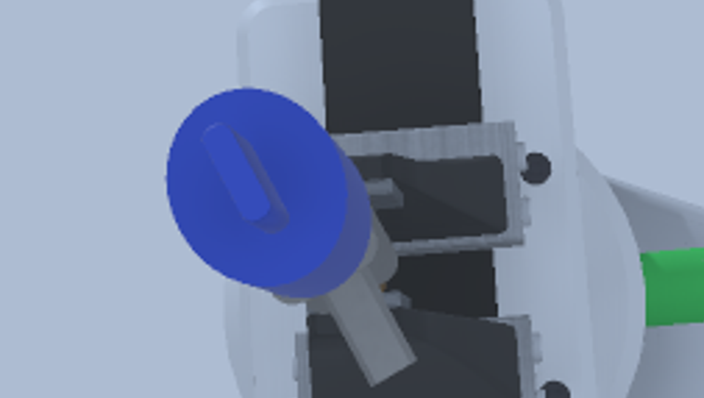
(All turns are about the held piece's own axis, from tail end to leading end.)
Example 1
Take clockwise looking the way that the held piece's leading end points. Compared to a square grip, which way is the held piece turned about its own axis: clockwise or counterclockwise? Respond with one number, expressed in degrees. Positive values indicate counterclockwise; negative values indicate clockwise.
-25
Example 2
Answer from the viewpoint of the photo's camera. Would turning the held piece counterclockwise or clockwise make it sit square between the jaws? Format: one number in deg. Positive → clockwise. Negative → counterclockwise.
25
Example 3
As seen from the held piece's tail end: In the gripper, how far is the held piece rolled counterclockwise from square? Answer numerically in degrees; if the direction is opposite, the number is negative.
-25
